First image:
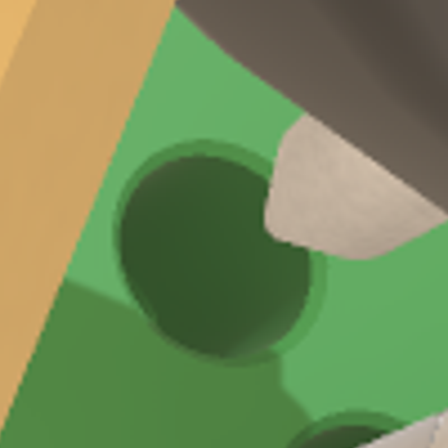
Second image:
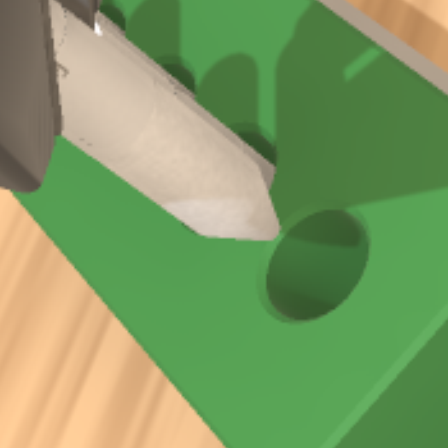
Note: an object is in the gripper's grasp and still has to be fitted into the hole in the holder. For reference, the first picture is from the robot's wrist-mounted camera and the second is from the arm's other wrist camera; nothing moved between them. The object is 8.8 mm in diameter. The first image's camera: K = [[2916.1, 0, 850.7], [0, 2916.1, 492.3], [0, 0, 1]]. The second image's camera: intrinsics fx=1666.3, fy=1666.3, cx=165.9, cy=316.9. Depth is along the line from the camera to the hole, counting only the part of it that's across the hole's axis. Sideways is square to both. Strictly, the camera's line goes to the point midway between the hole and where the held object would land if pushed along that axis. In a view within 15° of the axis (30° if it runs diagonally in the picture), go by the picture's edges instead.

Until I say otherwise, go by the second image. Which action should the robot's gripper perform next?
It's lined up and straight, so guide it straight in.
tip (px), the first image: (281, 221)
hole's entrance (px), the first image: (222, 252)
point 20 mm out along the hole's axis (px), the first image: (388, 155)
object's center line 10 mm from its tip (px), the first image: (365, 172)
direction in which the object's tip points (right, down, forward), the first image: [-0.61, 0.20, 0.76]
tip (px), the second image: (270, 231)
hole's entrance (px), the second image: (312, 261)
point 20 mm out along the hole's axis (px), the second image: (193, 170)
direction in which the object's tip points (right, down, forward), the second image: [0.61, 0.40, 0.68]
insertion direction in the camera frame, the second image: [0.61, 0.40, 0.68]
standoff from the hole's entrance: 7.0 mm
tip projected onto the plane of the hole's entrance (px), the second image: (310, 261)
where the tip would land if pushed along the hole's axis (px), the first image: (225, 254)
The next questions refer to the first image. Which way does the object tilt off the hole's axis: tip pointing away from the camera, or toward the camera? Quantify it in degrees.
0 degrees
